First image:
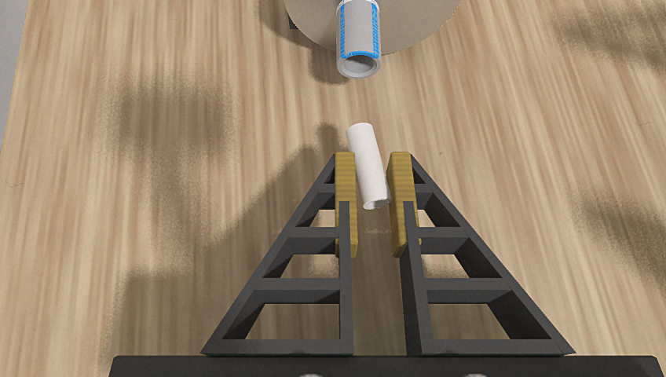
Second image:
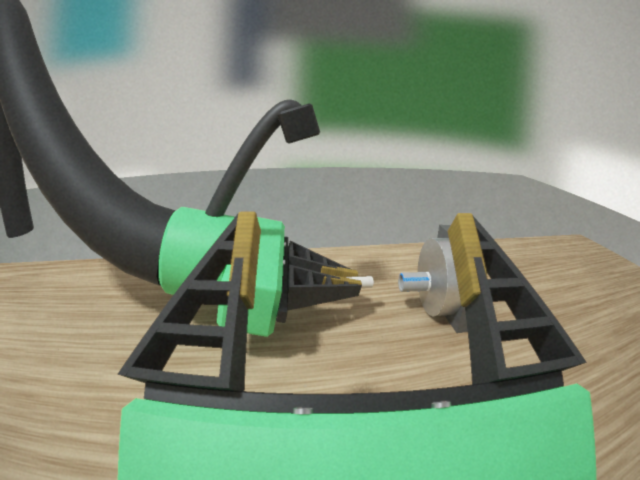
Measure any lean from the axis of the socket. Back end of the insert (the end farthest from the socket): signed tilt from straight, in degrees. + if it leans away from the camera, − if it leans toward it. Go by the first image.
-4°

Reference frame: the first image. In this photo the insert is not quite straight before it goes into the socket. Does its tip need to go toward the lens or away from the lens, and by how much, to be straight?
Toward the lens, 4°

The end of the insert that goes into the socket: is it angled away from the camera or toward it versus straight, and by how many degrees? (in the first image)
Away from the camera, 4°

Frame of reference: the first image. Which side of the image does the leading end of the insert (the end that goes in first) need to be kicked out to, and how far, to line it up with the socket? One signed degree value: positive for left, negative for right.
-11°

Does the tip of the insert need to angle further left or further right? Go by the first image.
Further right

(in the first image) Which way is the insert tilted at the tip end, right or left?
Left
